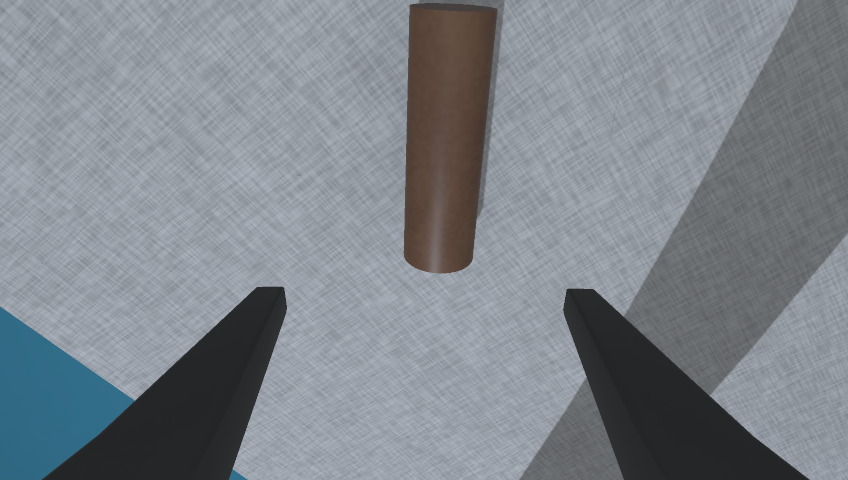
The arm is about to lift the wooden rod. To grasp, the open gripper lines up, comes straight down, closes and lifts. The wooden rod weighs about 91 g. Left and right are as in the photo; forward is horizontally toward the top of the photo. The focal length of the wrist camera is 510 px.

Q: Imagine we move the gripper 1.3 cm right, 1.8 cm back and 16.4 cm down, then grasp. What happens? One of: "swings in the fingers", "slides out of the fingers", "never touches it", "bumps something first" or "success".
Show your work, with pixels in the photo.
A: Open fingertips: [388, 142] and [507, 143]
Their height above the table: 1.0 cm
Way in: clear.
The fingers overlap it by 2.9 cm from their tips.
Width at the pads: 3.8 cm
Once gripped, the pads press on it head-on.
Weight: about 91 g
Center of mass: [444, 145], 0.2 cm horizontally from the middle of where it's gripped
The pads can hold that.
Answer: success

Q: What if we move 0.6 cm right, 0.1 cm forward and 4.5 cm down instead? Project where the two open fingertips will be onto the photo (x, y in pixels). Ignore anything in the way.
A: [339, 207] and [546, 208]

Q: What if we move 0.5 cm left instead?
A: [262, 298] and [541, 299]

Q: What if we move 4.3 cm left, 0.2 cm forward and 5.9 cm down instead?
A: [192, 187] and [386, 189]

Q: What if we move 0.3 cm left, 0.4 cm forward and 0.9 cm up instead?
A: [259, 308] and [564, 310]

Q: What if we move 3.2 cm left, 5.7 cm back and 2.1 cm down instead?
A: [224, 407] and [423, 408]

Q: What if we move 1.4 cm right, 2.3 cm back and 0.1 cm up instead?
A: [353, 377] and [609, 378]

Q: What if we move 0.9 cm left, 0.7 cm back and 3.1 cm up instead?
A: [196, 433] and [550, 435]

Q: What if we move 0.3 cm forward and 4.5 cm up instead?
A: [211, 465] and [643, 466]
